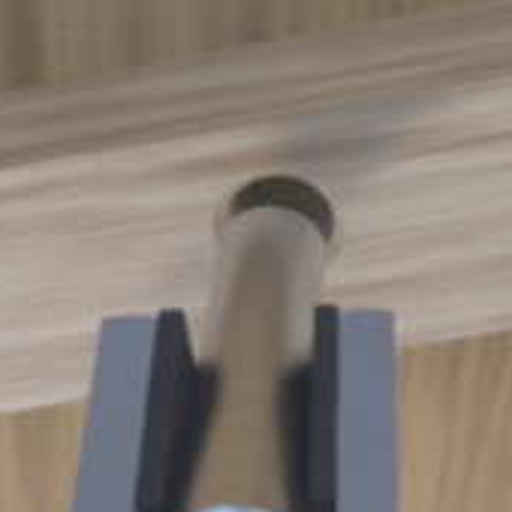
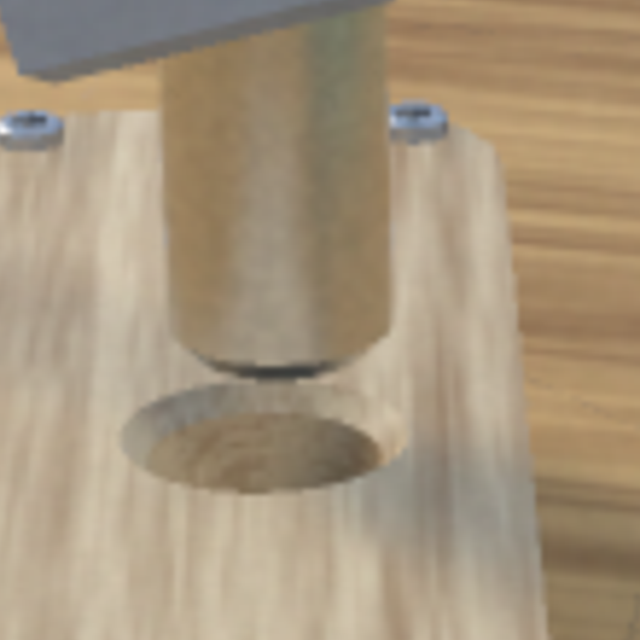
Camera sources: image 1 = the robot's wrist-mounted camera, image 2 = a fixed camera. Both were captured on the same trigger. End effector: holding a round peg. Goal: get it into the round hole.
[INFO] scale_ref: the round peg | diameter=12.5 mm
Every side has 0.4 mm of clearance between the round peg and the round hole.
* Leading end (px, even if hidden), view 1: x=272, y=244
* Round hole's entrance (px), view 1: x=279, y=228
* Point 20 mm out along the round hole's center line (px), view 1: x=268, y=330
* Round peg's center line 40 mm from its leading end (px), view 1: x=244, y=494
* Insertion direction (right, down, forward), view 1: [-0.01, -0.54, 0.84]
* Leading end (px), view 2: x=280, y=347
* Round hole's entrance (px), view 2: x=263, y=434
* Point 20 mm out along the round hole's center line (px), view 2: x=253, y=94
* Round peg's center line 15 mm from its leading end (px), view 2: x=273, y=91
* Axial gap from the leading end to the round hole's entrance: 5.1 mm
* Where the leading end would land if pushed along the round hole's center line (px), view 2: x=283, y=433
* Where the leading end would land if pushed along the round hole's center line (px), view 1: x=275, y=220
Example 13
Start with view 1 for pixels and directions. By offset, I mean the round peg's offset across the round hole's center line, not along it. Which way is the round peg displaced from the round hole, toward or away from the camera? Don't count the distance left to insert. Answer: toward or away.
toward
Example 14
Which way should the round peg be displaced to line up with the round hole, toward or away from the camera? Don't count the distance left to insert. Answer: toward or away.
away
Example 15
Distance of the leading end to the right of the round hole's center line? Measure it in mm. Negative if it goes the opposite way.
-0.6
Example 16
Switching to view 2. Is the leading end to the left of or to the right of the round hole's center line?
Right
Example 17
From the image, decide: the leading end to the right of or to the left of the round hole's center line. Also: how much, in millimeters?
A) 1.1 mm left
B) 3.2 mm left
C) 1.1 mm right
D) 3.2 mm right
C
